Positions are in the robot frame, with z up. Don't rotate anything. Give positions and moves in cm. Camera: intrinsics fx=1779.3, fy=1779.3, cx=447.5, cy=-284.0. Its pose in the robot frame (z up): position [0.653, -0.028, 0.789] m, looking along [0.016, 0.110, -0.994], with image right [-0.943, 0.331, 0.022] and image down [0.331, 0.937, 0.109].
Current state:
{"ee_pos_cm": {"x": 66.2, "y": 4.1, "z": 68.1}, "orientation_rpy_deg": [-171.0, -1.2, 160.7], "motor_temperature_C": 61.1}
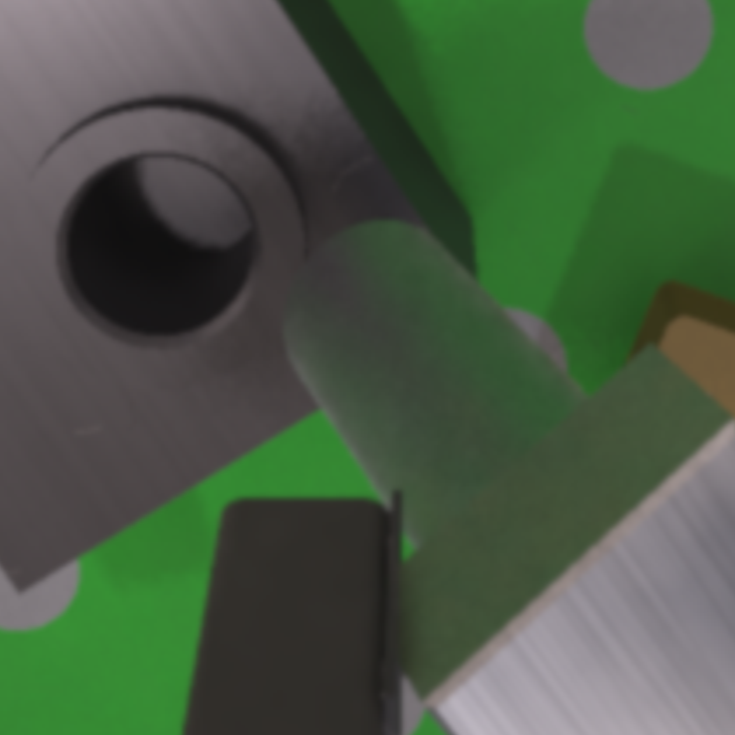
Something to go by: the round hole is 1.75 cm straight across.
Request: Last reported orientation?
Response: [-171.0, -1.2, 160.7]
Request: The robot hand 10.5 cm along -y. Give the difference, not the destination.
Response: {"x": 0.0, "y": -10.5, "z": 0.0}
